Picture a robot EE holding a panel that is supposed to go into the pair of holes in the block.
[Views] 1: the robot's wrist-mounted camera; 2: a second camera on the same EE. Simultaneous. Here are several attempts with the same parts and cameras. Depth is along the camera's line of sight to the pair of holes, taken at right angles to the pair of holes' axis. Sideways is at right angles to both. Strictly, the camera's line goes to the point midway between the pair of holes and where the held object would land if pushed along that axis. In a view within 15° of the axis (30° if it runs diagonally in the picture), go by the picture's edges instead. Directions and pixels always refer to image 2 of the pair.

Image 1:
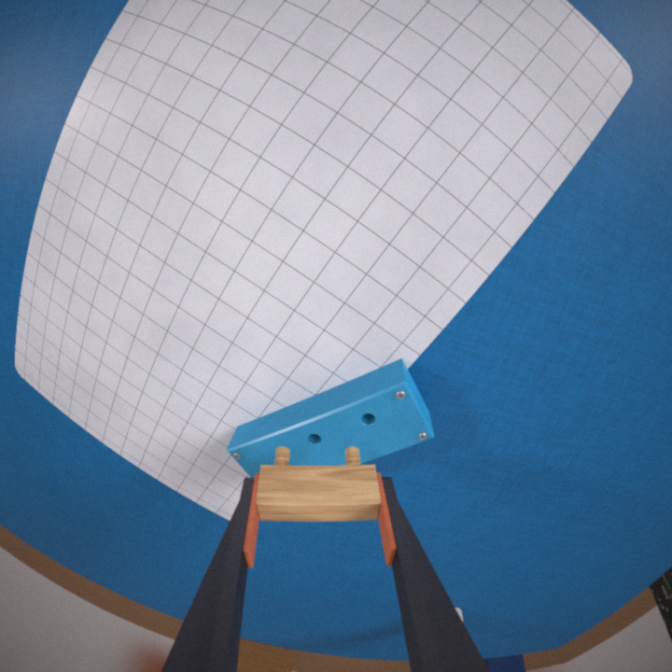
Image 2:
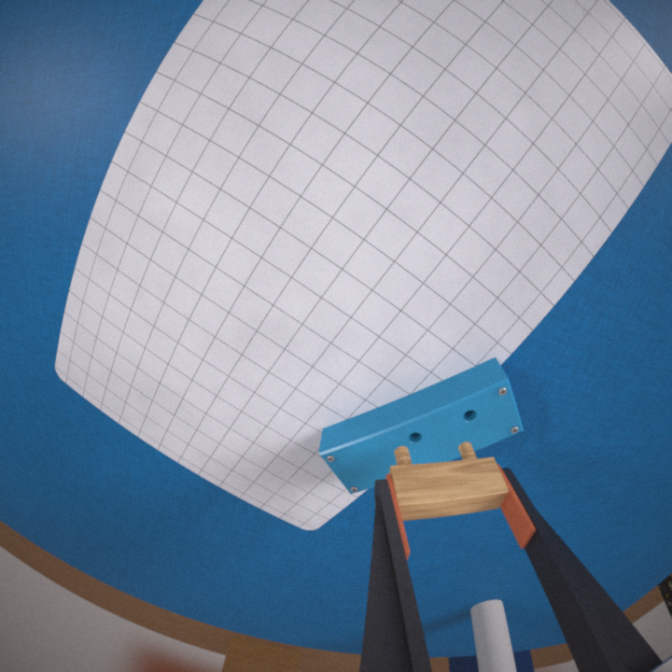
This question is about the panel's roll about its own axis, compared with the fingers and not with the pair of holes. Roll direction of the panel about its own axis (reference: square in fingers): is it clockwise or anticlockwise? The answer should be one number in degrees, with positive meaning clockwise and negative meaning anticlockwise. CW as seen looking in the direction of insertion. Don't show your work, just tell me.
0
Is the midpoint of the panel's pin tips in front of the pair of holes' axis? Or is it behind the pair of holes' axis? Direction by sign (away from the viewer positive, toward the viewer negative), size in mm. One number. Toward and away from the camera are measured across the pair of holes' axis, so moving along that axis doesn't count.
-9
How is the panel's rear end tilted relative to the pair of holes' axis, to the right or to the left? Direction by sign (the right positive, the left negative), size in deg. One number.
5
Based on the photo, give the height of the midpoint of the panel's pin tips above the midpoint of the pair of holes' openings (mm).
24 mm

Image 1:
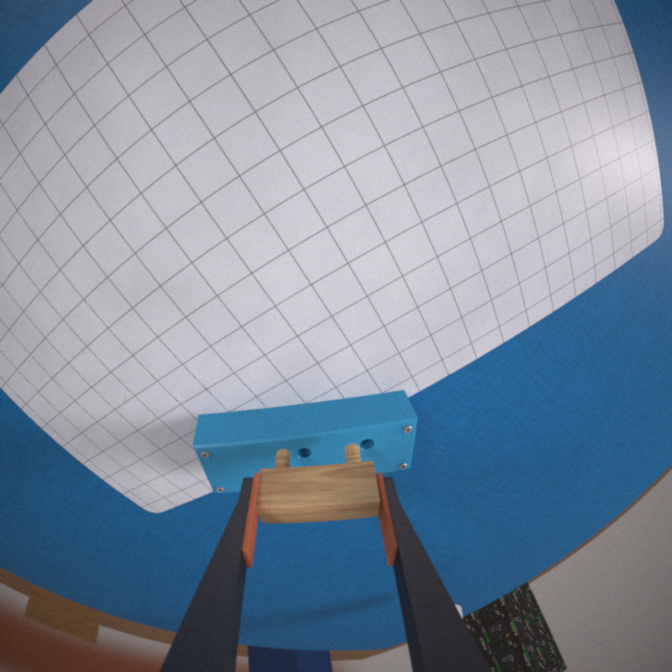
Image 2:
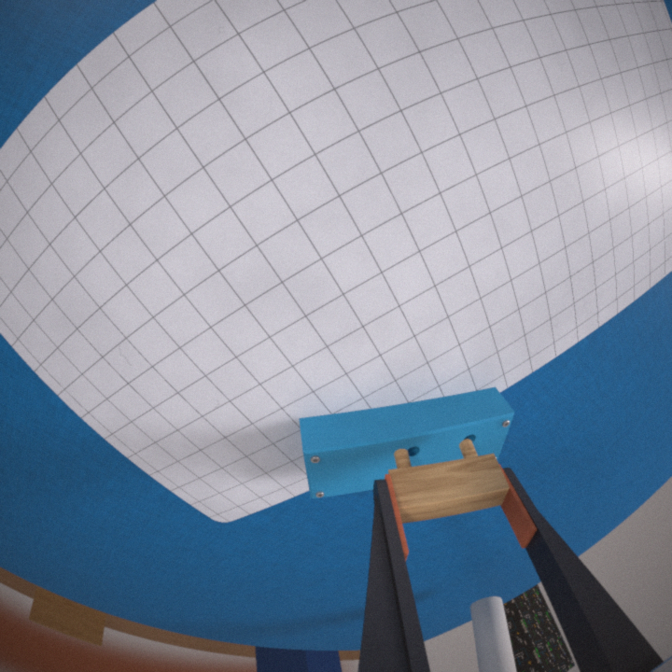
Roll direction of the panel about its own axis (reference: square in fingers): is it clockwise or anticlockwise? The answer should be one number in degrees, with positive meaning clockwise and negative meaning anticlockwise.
-6
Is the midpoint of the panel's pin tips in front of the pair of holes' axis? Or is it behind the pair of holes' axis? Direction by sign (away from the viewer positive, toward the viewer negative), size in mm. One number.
-14
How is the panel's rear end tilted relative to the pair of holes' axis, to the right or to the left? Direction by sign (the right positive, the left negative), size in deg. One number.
-5
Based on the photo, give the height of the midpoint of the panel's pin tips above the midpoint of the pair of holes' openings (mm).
9 mm
